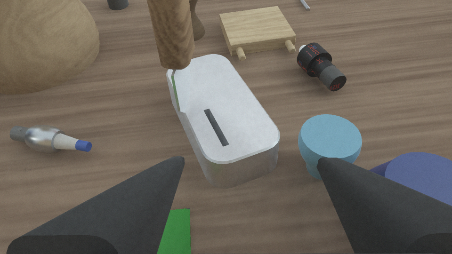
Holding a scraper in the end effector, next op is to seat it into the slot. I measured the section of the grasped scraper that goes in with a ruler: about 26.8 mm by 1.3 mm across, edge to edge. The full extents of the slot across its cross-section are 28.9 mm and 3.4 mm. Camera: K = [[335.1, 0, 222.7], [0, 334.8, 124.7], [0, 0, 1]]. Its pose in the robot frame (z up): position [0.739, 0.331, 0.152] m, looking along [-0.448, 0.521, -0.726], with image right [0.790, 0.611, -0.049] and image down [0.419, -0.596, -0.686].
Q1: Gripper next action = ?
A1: Roll the scraper 30° counterclockwise, as seen from its top. Move the scraper 14 mm right and 17 mm to the near side. Then guide it straight in.
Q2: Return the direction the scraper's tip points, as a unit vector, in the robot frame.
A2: [-0.01, 0.01, -1.00]
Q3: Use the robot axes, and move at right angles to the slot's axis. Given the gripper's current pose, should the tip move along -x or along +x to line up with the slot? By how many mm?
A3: 22 mm +x
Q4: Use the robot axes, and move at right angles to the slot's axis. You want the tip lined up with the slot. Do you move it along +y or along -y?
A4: -y
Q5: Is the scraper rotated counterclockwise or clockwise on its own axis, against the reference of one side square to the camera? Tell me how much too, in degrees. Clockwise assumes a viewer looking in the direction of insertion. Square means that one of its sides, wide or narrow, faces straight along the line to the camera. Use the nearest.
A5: 19° clockwise
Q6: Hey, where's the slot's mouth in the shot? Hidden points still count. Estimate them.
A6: (215, 126)
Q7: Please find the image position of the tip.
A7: (186, 104)
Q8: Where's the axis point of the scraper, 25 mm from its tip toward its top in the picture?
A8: (180, 68)
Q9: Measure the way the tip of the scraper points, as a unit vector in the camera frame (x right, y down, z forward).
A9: [0.04, 0.67, 0.74]
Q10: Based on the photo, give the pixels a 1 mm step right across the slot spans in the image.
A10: 1.9
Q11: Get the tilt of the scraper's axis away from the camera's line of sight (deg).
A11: 47
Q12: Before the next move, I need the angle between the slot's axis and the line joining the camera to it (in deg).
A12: 43
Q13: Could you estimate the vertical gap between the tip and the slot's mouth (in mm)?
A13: 3
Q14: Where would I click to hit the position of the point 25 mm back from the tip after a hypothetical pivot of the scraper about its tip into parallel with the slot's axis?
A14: (180, 68)
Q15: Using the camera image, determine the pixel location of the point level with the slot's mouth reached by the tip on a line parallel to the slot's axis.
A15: (187, 108)
